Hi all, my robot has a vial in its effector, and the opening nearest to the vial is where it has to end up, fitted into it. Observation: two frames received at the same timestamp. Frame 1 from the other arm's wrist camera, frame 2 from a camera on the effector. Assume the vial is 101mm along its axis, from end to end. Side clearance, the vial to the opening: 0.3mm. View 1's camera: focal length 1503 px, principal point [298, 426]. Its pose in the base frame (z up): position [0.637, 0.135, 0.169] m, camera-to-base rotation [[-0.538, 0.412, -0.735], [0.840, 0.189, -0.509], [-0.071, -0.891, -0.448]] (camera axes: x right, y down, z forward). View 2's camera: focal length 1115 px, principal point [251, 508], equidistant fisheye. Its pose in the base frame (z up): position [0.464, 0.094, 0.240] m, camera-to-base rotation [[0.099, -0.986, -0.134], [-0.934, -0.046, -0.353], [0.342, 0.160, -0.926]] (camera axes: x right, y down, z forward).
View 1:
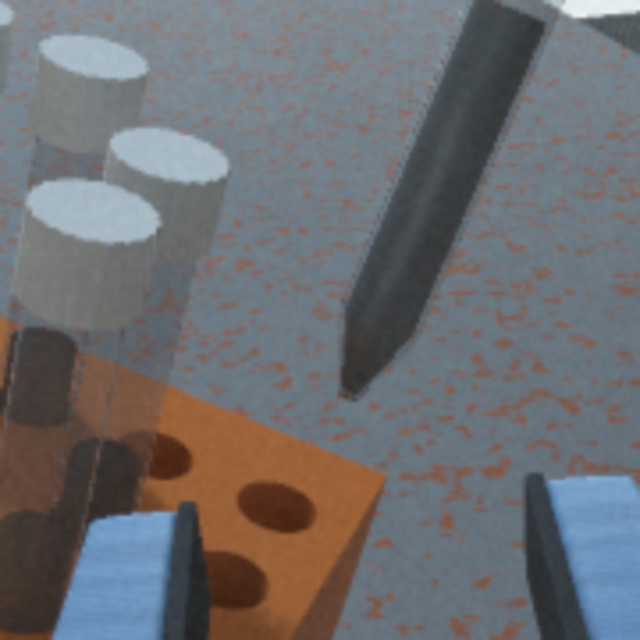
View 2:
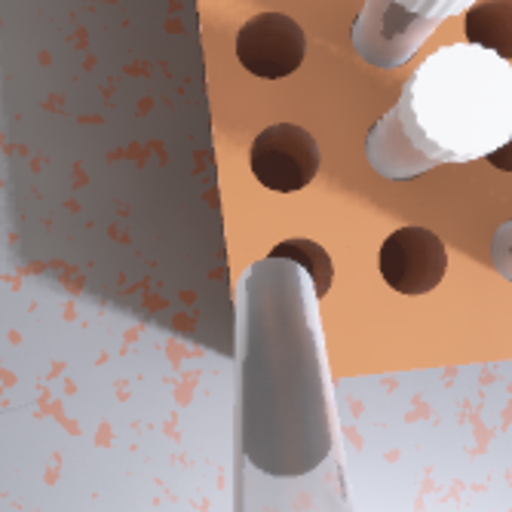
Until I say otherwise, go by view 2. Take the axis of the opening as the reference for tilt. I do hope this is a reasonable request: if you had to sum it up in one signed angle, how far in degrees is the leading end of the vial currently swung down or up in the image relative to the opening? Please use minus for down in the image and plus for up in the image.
+19°

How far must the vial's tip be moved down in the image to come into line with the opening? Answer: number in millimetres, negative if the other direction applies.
0.1

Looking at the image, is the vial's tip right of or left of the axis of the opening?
left

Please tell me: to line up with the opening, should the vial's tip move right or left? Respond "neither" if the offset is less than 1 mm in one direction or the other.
right
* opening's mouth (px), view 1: [276, 506]
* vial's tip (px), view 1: [347, 396]
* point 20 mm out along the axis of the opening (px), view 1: [309, 395]
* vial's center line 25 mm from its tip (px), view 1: [417, 230]
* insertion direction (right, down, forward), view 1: [-0.24, 0.81, 0.53]
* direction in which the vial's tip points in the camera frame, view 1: [-0.37, 0.89, 0.24]
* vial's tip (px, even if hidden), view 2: [272, 271]
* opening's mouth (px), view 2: [298, 272]
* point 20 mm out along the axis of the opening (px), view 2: [306, 272]
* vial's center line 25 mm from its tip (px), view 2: [278, 331]
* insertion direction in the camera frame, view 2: [-0.02, -0.21, 0.98]
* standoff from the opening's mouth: 22.5 mm
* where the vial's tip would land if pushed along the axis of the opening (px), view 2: [267, 271]
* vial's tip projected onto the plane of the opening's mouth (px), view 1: [308, 523]

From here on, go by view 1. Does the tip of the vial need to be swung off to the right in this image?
Yes.
